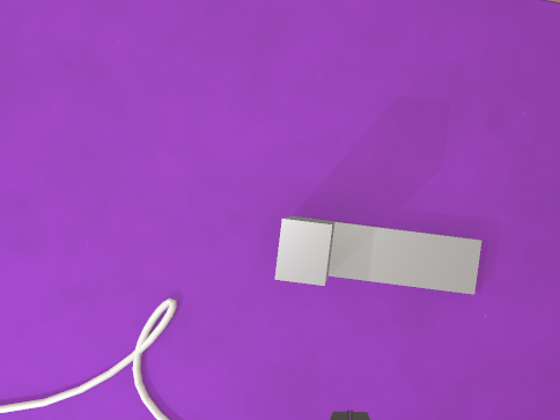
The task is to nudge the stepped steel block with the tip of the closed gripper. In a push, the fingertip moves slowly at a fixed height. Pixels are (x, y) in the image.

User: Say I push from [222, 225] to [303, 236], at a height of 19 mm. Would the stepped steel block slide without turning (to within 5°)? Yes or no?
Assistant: Yes
